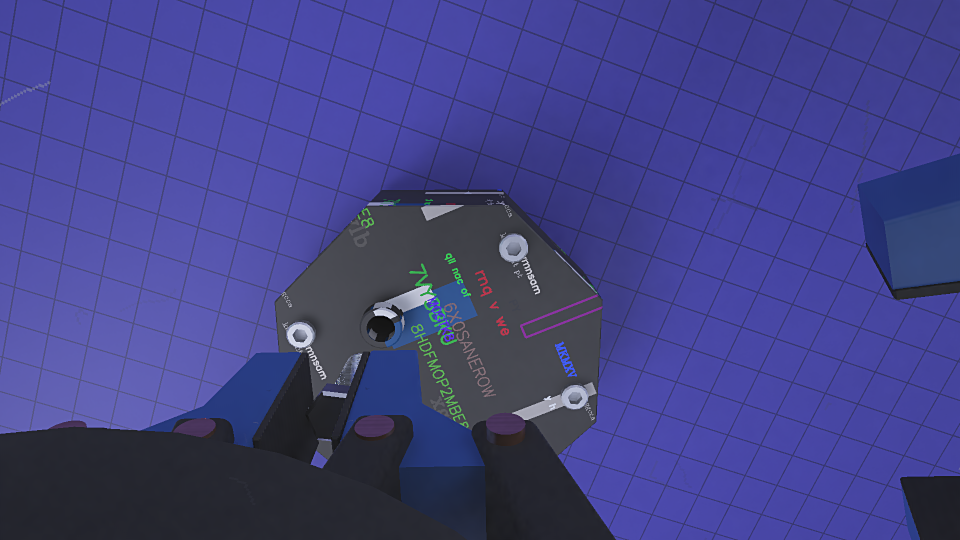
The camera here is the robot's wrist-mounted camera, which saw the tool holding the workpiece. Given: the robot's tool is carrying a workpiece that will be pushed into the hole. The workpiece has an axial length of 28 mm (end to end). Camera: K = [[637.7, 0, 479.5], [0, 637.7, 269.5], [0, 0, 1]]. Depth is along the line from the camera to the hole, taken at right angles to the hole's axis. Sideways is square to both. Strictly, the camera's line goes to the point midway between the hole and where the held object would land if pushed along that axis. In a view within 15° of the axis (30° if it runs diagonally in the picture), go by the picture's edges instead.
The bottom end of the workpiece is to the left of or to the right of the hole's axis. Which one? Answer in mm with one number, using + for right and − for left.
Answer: -1.4
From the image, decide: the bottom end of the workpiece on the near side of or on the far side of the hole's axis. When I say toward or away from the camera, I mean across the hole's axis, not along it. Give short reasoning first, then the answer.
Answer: Tip at (359, 365), hole at (380, 328)
Gap along the axis ≈ 15.8 mm
Pushed straight in, it lands at (371, 336)
Its miss has a component of 10.3 px to the far side
Scale that way ≈ 4.3 px/mm
Offset = 10.3 / 4.3 = 2.4 mm
Final answer: Far side
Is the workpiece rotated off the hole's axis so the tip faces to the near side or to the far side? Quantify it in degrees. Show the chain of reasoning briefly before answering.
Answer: Tip at (359, 365)
20 mm back along its center line: (342, 400)
If it were straight, that would be at (339, 414)
The difference has a component of 13.5 px to the near side
At about 5.54 px/mm, that's 13.5 / 5.54 = 2.4 mm
Its rear end leans asin(2.4 / 20) = 7° that way, so its tip points to the far side
Final answer: 7° to the far side
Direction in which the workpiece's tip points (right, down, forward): [-0.05, -0.14, 0.99]
